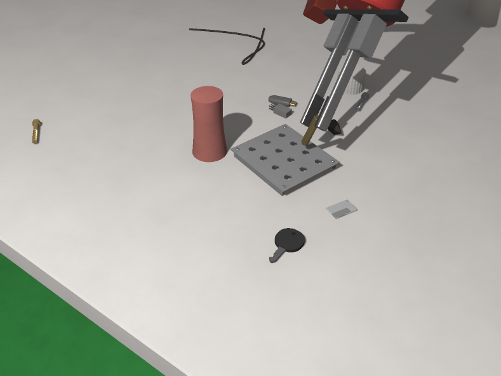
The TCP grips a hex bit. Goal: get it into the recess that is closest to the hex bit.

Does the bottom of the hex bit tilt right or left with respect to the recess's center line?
Left

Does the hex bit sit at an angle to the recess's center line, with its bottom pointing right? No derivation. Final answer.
No

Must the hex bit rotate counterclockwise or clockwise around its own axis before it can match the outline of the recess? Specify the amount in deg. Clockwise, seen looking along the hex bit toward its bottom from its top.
Hard to tell from this view: somewhere between 28 degrees clockwise and 24 degrees counterclockwise. I'd look again from closer, or from another side.

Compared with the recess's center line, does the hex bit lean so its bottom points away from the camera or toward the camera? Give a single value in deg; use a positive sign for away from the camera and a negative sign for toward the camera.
16

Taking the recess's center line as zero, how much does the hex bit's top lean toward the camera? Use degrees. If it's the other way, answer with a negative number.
16
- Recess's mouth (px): [305, 152]
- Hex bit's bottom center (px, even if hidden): [304, 143]
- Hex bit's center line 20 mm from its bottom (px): [310, 132]
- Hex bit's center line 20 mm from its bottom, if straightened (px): [305, 128]
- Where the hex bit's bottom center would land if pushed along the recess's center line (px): [303, 151]
